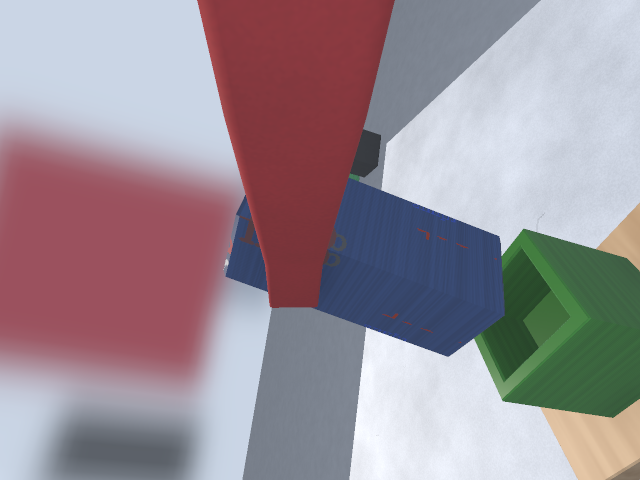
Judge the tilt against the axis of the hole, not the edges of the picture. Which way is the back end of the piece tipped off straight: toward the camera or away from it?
The back end is tipped away from the camera.
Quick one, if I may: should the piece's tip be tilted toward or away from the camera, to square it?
Away
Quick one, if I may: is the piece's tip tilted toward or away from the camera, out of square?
Toward
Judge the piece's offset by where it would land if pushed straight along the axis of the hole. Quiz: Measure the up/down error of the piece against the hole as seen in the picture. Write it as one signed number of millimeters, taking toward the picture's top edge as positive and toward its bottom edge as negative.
+2 mm
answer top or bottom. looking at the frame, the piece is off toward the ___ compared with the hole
top
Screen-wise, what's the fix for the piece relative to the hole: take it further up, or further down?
Take it further down on the screen.
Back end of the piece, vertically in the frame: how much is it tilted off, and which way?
8°, up
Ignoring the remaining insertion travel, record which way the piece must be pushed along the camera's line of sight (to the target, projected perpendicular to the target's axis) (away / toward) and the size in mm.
Toward, 2 mm
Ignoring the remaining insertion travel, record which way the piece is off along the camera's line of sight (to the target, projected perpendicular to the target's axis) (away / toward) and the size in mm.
Away, 2 mm
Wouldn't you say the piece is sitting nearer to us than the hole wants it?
No
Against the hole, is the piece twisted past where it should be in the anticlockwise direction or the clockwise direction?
clockwise
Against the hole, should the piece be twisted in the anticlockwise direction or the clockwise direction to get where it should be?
anticlockwise
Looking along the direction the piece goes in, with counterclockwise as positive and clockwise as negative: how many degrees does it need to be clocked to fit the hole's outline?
15°
